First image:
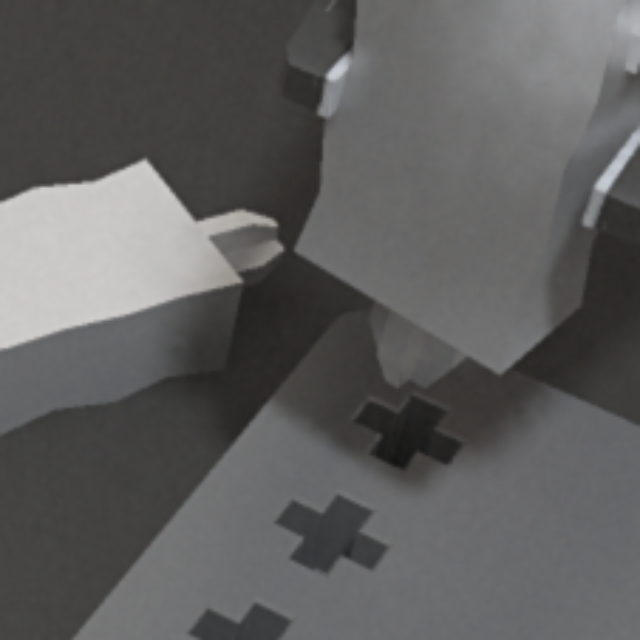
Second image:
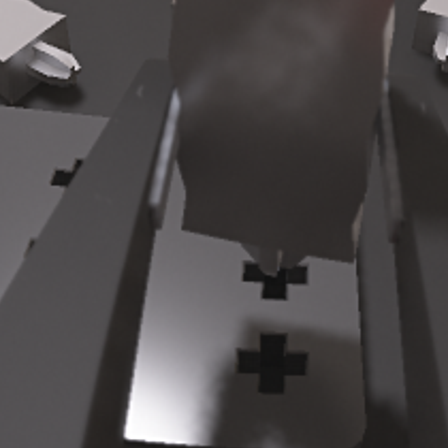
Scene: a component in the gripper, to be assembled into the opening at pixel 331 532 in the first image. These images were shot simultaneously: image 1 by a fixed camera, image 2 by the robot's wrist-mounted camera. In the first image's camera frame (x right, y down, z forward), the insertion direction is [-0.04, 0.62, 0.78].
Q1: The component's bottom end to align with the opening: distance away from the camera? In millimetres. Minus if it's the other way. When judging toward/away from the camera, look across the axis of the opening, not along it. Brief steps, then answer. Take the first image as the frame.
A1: The first image: leading end at [407, 371], opening at [331, 532]
The second image: leading end at [274, 261], opening at [275, 272]
Let g be the gap along the axis, d the offset away from the first image's camera, and s the offset to the right in the first image
s ≈ 2.8 mm
In the first image it looks 18.8 mm out along the axis: 0.7 g + 0.71 d - 0.01 s = 18.8
In the second image it looks 1.8 mm out along the axis: 0.58 g - 0.79 d - 0.21 s = 1.8
Solving: g = 17.2 mm, d = 9.6 mm
So: -9.6
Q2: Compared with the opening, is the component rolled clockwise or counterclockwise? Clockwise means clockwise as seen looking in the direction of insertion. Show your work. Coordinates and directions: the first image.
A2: Across its leading end, its midline runs from [385, 358] to [429, 385]
Matched to the opening, that would run from [383, 360] to [431, 382]
So it's rolled about 10° clockwise
So: Clockwise
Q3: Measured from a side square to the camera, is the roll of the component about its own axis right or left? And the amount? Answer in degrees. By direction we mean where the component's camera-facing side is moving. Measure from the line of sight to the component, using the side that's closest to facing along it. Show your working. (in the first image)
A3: Across its leading end, its midline runs from [385, 358] to [429, 385]
Square to the camera, that would run from [381, 364] to [433, 378]
So it's rolled about 24° left
So: 24° left
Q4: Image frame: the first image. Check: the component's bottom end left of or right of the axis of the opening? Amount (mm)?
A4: 2.8 mm right
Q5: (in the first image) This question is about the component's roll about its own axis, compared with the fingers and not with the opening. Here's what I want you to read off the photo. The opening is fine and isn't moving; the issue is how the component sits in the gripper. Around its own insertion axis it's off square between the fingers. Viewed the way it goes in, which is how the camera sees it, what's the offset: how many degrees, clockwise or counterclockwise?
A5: 10 degrees clockwise
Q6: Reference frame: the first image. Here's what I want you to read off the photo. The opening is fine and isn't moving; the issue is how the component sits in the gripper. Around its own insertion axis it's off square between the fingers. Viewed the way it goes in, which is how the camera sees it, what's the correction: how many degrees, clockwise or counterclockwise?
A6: 10 degrees counterclockwise
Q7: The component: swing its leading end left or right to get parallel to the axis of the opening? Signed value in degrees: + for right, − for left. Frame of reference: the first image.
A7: 0
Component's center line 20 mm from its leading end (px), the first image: [452, 225]
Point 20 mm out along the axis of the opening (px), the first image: [370, 403]
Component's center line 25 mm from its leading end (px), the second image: [279, 157]
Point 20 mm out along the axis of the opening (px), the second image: [278, 206]
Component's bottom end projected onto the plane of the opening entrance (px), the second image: [272, 315]
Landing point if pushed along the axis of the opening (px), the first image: [373, 481]
